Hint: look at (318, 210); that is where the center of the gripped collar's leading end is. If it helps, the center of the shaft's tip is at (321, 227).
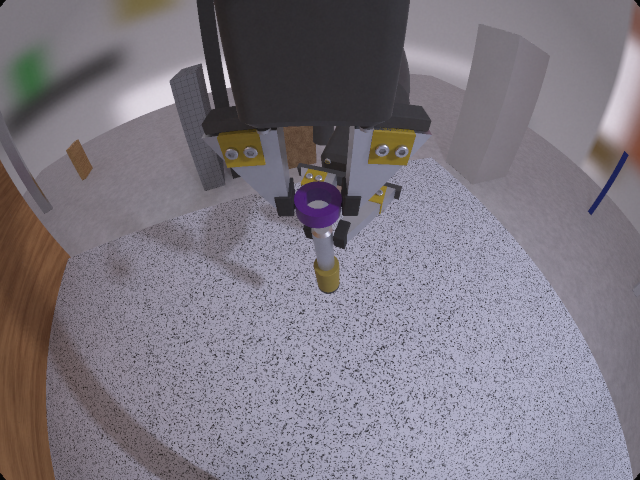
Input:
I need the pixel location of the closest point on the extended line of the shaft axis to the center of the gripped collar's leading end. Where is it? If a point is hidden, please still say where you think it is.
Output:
(318, 202)
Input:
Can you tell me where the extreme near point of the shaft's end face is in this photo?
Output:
(322, 234)
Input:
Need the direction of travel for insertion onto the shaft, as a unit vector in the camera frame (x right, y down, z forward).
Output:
[0.08, 0.52, 0.85]
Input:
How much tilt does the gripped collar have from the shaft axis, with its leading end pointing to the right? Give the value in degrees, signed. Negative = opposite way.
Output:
-4
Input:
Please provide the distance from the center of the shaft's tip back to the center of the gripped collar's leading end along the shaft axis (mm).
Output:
25.6
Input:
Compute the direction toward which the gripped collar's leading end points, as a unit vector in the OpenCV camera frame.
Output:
[0.01, 0.53, 0.85]
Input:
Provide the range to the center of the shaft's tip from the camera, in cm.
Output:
16.0 cm
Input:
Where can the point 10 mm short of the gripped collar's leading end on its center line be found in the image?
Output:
(317, 198)
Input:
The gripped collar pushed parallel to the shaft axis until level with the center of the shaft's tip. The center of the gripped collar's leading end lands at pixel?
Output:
(321, 234)
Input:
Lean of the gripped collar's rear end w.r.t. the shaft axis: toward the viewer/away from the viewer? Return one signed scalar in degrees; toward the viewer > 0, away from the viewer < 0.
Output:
0
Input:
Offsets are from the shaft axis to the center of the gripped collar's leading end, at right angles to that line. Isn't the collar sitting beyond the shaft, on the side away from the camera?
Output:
No
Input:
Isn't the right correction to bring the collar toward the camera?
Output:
No
